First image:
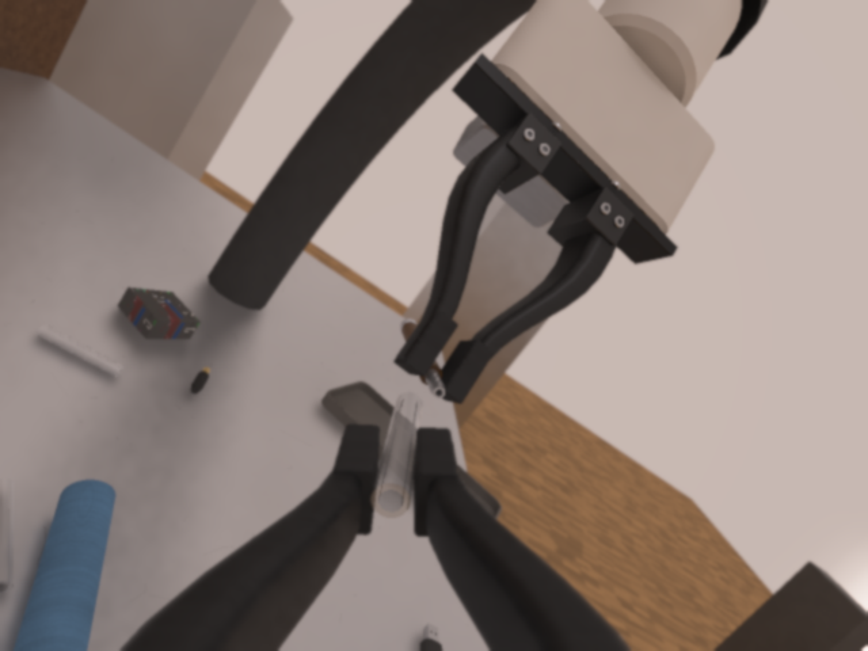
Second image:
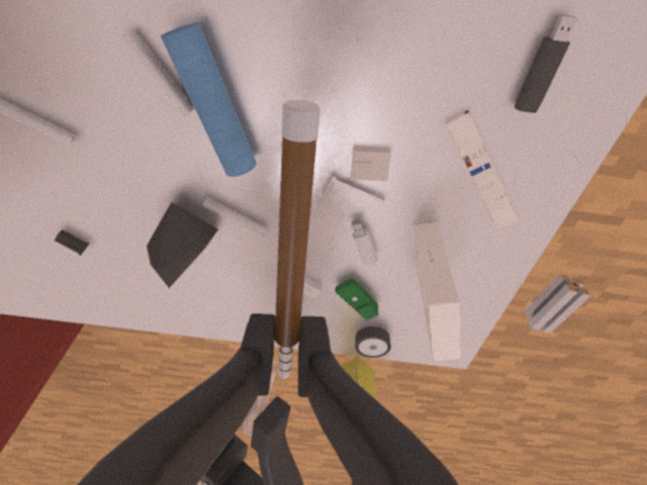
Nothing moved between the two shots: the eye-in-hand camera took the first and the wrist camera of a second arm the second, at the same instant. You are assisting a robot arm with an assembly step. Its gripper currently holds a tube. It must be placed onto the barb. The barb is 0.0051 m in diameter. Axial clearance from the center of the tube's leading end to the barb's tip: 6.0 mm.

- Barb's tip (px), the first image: (439, 392)
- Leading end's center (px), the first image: (409, 404)
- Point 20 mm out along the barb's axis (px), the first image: (450, 416)
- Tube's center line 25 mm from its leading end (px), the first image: (402, 439)
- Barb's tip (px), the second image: (284, 374)
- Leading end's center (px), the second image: (265, 366)
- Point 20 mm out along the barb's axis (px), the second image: (282, 406)
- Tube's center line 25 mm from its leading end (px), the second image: (258, 397)
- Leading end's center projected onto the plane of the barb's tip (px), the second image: (266, 356)
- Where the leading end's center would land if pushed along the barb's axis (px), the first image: (407, 397)

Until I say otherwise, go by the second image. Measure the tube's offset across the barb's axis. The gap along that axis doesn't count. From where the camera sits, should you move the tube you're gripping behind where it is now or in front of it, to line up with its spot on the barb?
In front

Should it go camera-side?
Yes.

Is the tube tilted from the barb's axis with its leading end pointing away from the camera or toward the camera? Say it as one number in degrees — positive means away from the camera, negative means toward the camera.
-8

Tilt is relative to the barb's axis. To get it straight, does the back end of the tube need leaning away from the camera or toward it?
Toward the camera
